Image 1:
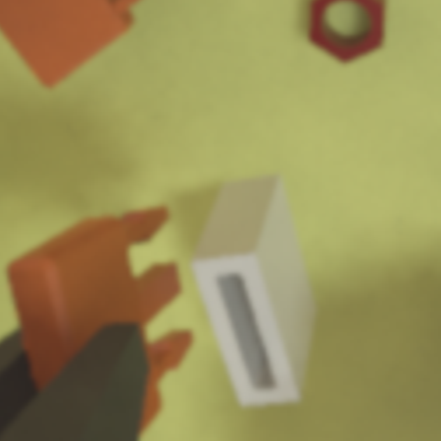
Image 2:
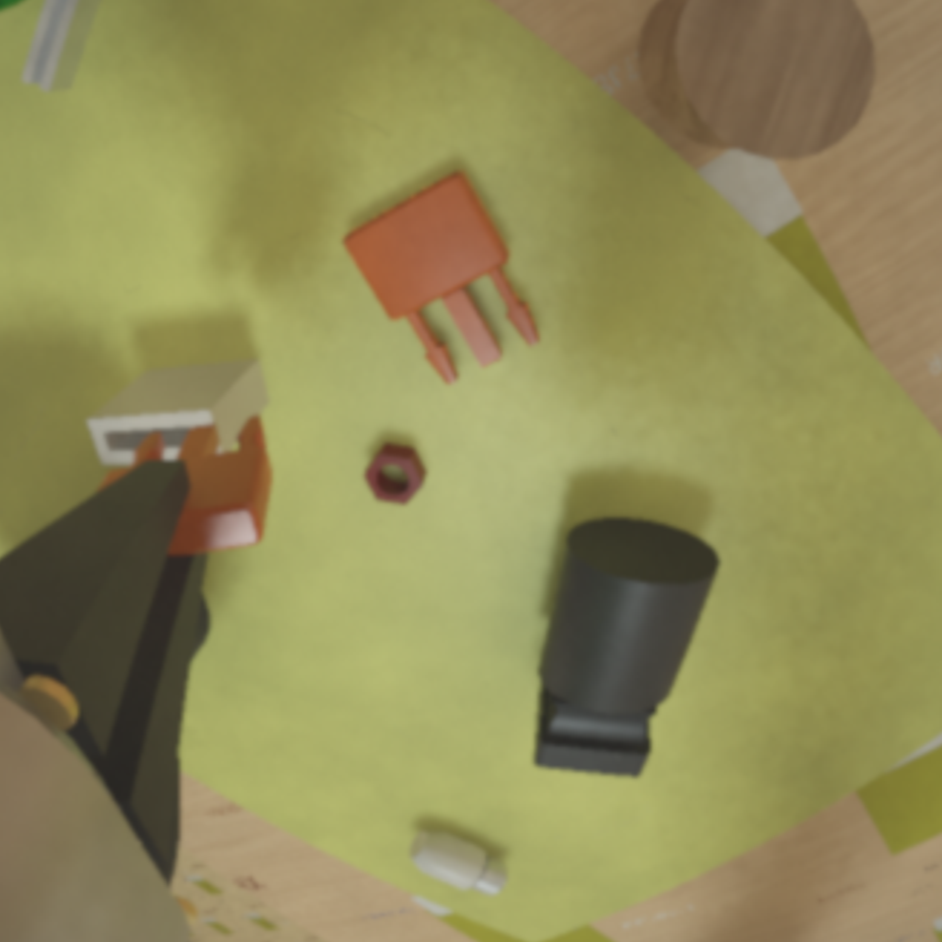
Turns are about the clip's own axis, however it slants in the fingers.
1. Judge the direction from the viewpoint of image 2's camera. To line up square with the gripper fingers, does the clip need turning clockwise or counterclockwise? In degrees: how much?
clockwise, 2.9°

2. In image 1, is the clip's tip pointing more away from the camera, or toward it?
away

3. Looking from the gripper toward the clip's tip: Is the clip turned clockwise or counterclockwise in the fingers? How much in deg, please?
counterclockwise, 2.9°
